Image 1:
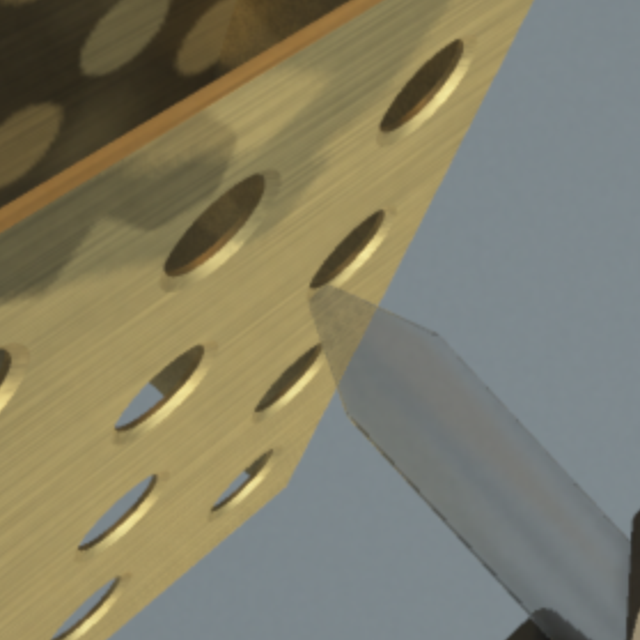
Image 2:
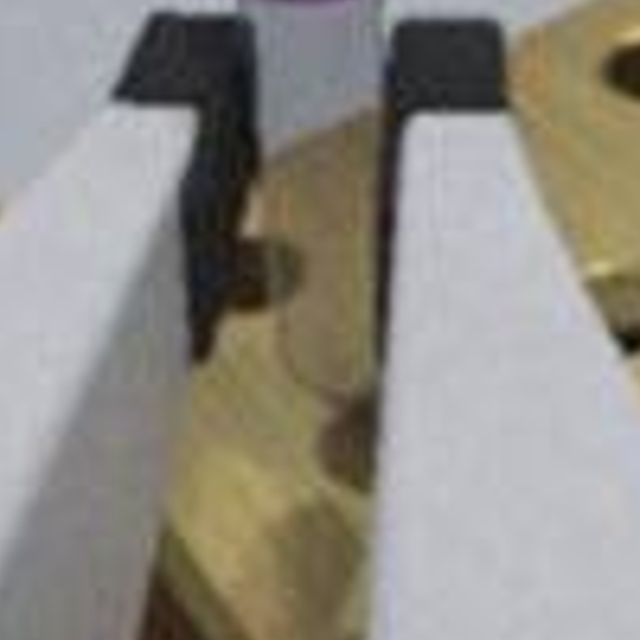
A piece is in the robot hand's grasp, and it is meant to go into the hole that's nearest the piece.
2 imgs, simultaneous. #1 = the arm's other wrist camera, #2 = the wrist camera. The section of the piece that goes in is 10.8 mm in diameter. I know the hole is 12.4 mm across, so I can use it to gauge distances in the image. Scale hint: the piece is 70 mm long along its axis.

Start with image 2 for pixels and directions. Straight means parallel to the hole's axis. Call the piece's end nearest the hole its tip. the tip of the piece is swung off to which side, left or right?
left

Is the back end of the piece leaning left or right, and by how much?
Right, 3°

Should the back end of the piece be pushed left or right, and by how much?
Left, 3°

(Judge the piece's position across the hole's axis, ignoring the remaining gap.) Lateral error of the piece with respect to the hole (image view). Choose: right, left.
Left

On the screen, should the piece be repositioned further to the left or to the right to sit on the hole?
It should be repositioned further to the right.

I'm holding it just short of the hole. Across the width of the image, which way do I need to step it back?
To the right.

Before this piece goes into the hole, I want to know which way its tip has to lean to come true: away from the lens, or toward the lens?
Toward the lens

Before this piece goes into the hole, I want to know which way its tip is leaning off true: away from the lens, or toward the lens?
Away from the lens

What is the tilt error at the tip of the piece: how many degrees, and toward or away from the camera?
4° away from the camera

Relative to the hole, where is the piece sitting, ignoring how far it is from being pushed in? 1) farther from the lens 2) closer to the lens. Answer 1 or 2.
2

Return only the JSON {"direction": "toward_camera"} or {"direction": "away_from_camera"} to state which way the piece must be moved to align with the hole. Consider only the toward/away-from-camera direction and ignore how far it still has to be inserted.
{"direction": "away_from_camera"}
